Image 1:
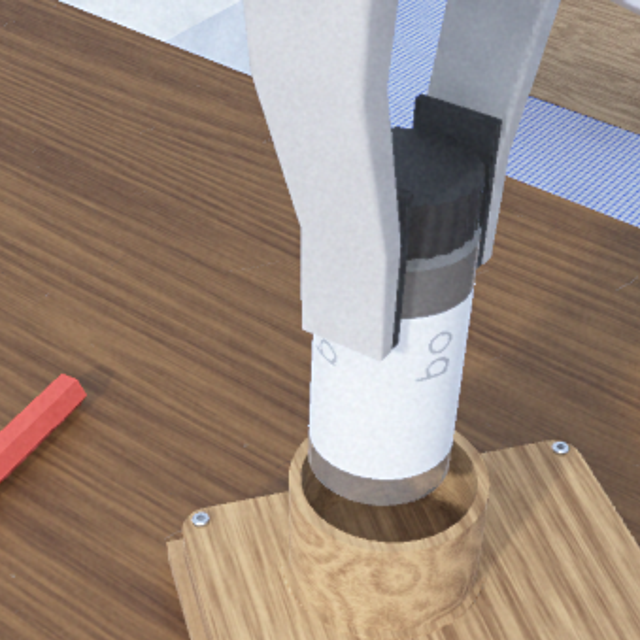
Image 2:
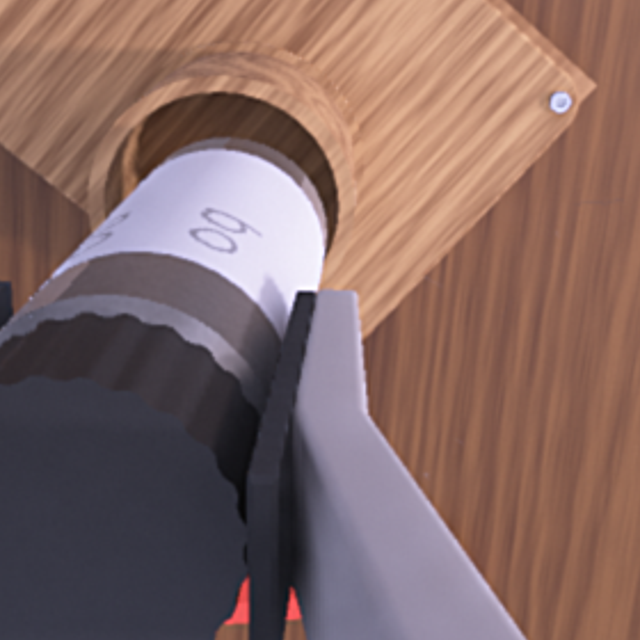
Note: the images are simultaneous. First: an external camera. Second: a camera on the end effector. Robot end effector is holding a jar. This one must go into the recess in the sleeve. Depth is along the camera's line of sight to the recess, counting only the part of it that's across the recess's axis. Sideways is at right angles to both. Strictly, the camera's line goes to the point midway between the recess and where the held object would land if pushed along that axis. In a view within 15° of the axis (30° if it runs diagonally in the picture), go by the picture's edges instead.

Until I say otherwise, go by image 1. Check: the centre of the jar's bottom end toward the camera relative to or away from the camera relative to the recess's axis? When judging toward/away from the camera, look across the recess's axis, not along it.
toward

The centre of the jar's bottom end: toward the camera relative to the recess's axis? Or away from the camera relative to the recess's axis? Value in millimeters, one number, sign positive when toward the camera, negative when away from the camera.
2
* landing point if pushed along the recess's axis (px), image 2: (236, 215)
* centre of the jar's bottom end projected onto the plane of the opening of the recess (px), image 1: (376, 481)
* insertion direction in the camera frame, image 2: [-0.02, -0.20, 0.98]
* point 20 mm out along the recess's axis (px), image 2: (203, 247)
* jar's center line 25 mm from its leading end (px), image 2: (201, 285)
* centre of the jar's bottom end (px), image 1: (378, 462)
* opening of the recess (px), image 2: (221, 206)

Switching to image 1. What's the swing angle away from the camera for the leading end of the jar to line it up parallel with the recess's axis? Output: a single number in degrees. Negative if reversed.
2.3

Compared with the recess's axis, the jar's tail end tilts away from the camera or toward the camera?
away
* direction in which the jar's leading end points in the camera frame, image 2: [0.02, -0.20, 0.98]

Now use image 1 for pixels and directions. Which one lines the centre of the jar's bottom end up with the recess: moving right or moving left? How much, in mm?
right, 3 mm

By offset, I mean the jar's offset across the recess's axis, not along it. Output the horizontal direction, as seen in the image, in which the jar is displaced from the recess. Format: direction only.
left

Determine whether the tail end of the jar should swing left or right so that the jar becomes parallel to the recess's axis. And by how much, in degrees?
left, 1.3 deg
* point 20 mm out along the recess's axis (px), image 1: (393, 415)
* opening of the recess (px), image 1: (388, 477)
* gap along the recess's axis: 6 mm
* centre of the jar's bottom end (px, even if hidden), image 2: (232, 227)
